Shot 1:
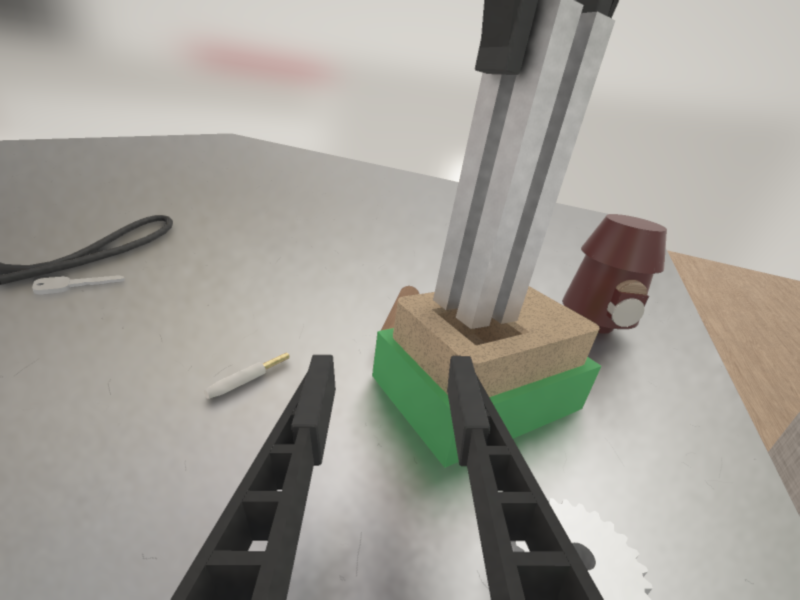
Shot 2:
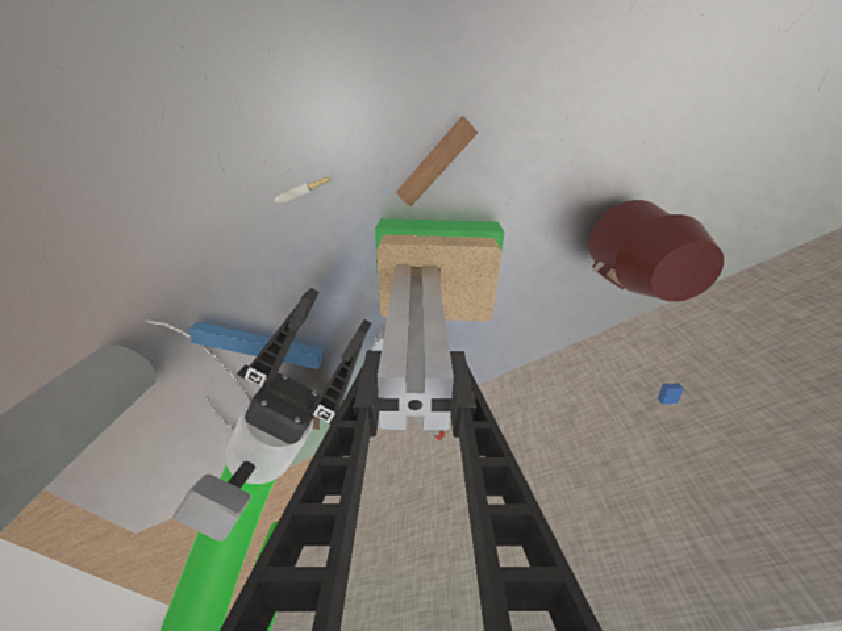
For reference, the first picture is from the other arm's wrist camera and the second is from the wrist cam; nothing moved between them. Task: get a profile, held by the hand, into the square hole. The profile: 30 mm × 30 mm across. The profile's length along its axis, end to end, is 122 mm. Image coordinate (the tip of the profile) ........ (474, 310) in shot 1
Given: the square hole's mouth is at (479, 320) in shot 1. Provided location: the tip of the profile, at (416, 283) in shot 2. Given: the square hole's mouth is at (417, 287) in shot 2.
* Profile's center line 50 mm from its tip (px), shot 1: (501, 209)
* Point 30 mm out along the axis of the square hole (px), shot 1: (494, 263)
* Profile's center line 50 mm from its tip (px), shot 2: (416, 317)
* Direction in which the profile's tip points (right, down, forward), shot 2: [-0.01, -0.50, 0.87]
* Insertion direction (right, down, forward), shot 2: [0.04, -0.52, 0.86]
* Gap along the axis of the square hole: 0.0031 m
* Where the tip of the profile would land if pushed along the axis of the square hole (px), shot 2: (416, 281)
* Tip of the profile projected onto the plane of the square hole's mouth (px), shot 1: (473, 315)

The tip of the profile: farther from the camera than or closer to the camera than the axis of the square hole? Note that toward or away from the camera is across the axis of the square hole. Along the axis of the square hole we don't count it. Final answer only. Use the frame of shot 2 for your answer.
Closer

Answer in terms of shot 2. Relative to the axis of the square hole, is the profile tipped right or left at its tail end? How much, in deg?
Right, 3 degrees

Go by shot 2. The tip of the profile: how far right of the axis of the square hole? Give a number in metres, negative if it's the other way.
-0.0007

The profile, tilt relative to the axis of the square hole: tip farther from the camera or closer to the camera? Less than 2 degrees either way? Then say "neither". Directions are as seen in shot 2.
neither

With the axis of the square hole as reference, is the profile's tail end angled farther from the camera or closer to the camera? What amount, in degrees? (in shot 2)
Closer, 1 degree

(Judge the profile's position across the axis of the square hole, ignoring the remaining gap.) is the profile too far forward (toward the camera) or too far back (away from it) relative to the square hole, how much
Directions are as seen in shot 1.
too far back, 3.2 mm

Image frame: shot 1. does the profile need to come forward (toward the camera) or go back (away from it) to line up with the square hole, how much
forward, 3.2 mm

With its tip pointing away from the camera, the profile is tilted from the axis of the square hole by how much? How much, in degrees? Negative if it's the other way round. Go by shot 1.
-3

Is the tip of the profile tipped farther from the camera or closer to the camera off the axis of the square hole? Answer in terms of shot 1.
Closer
